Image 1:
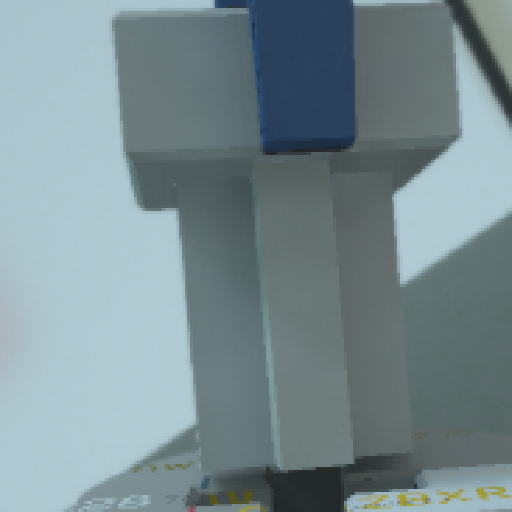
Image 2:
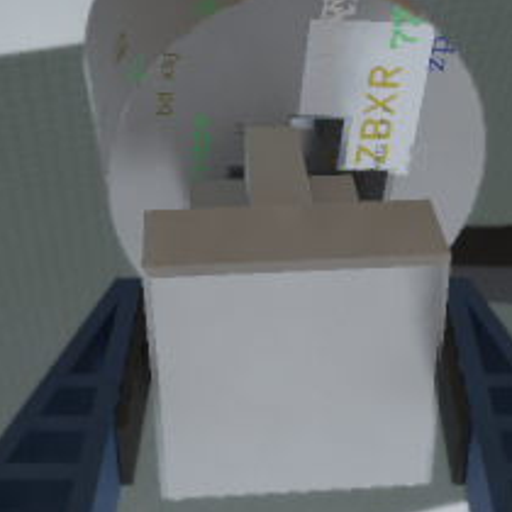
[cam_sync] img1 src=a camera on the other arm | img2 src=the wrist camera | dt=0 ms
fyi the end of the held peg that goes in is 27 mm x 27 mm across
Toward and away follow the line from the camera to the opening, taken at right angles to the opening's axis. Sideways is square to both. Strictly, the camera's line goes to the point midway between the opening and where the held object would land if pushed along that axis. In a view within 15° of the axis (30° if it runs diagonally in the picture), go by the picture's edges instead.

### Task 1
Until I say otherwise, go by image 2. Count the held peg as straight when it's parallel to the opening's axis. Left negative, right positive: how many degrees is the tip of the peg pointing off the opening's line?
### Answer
7.0°

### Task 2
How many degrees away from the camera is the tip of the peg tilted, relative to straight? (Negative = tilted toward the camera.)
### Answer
3.3°

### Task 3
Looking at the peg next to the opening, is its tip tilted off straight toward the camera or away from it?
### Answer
Its tip is tilted off away from the camera.

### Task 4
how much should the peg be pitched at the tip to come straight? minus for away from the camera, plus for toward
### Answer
+3.3°

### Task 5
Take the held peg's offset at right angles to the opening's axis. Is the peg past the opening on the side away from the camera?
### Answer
No

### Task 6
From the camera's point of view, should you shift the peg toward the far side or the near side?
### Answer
The far side

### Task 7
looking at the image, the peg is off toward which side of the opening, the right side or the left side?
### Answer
the left side

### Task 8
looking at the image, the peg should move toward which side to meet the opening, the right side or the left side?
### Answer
the right side

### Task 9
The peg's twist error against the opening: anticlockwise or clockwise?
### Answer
The twist error is anticlockwise.

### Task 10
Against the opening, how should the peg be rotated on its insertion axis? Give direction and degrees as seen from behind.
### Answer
Clockwise 6.8°

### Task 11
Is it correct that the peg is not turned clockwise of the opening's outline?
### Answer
Yes
